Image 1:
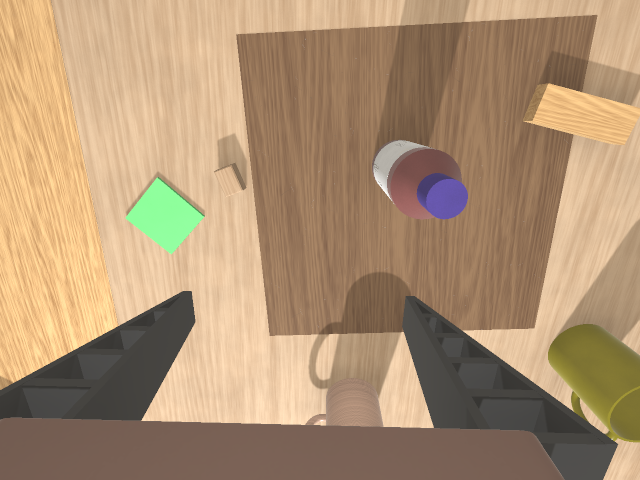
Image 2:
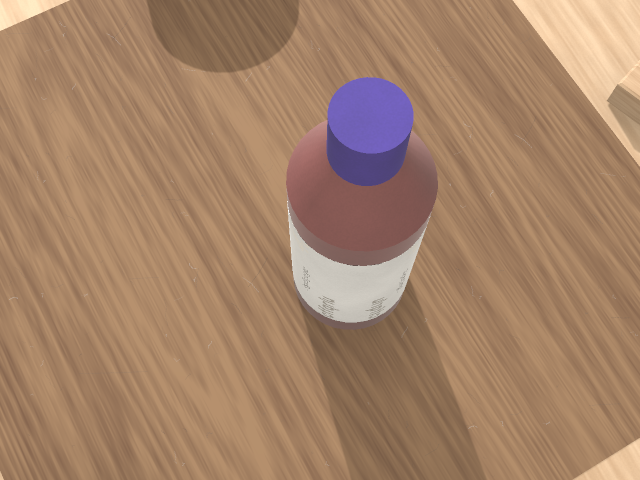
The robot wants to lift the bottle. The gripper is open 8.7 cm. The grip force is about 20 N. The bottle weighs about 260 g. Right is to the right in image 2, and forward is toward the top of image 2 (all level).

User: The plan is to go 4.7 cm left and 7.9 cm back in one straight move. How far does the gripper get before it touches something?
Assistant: All the way
